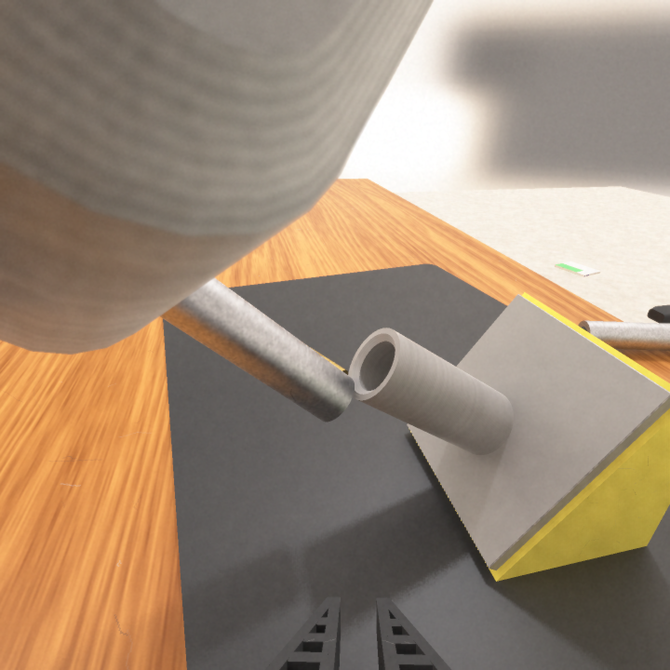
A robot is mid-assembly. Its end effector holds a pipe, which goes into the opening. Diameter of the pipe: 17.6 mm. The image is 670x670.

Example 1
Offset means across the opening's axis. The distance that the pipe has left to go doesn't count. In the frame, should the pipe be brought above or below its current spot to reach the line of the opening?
Above
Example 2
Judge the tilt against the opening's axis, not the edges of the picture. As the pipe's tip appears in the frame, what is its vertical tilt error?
Tip tilted down
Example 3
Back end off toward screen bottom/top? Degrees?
Toward screen top, 9°
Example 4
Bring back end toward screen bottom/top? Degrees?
Toward screen bottom, 9°
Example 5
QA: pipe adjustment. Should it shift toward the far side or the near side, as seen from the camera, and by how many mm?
Near side, 6.5 mm
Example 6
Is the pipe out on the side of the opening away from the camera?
Yes
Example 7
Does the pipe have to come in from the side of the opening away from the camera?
Yes
